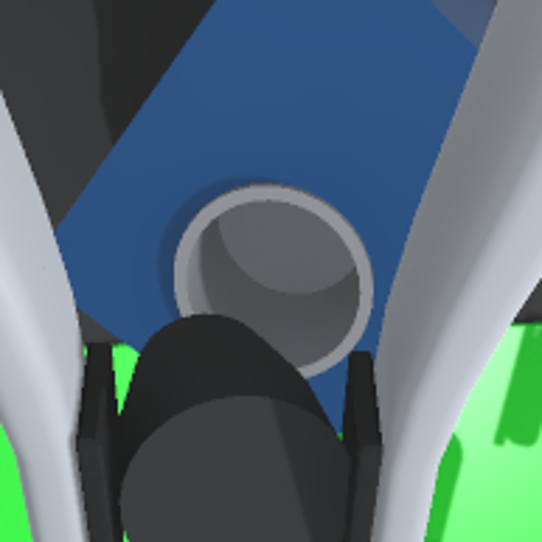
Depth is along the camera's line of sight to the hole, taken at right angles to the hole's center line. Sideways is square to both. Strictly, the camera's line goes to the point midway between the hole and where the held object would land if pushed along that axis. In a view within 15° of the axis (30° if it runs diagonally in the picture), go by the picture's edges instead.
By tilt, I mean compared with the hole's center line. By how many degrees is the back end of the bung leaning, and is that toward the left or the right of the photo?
16°, toward the right.
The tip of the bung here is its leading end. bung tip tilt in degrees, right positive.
-16
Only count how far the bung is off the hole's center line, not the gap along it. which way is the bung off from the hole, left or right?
left
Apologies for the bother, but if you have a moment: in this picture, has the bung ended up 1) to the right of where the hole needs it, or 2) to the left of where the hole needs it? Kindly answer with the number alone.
2
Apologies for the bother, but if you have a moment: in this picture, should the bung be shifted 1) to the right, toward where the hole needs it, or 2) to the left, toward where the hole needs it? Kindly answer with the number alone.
1
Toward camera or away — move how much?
4.6 mm toward the camera.
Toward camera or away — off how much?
4.6 mm away from the camera.
